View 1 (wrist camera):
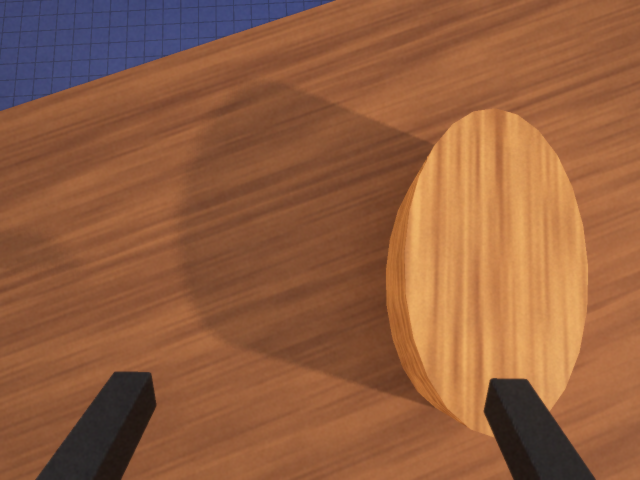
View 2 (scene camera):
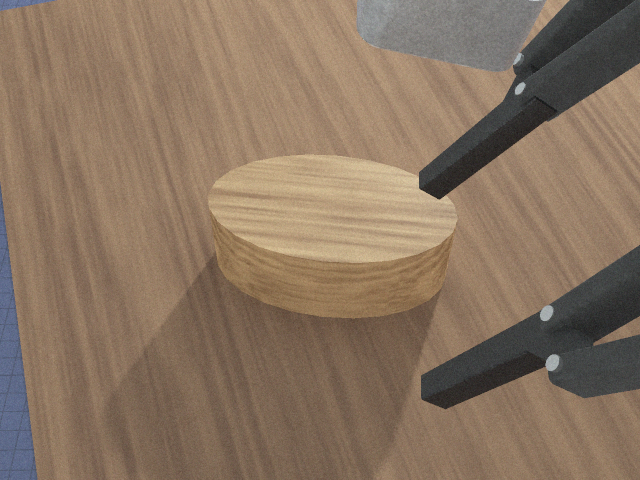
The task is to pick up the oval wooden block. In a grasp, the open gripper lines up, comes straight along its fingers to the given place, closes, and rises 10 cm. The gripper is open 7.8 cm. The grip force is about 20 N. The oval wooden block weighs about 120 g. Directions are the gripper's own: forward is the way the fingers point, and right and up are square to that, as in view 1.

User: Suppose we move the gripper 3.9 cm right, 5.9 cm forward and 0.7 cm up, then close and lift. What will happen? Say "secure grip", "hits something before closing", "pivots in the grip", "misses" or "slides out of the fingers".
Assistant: hits something before closing
